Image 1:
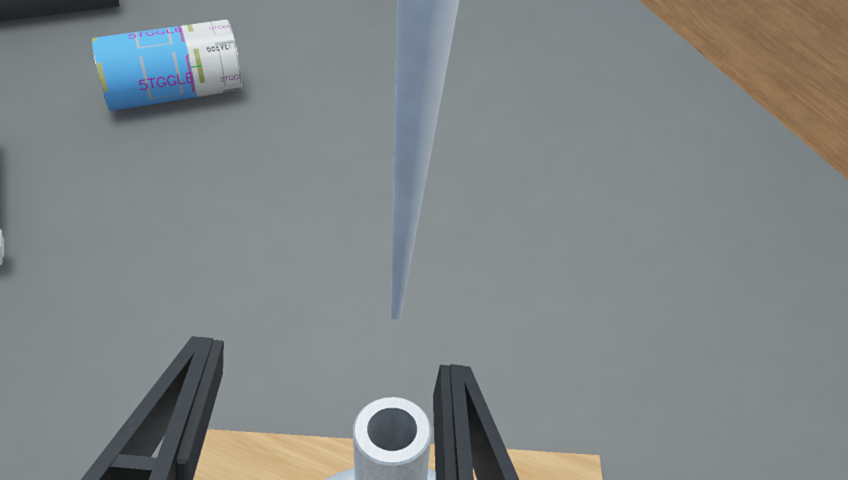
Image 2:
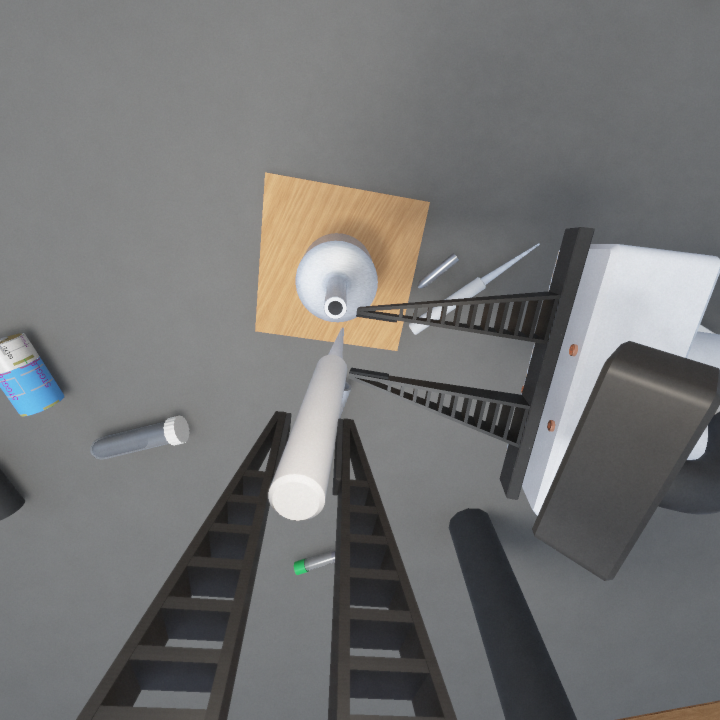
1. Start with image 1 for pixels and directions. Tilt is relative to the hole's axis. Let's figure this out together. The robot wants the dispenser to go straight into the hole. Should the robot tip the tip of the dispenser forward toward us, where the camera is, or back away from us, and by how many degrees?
Back away from us, 5 degrees.
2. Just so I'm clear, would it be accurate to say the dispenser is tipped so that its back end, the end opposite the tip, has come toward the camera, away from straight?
No
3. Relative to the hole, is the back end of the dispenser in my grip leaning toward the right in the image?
Yes
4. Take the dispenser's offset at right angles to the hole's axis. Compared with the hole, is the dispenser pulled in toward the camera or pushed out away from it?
Pulled in
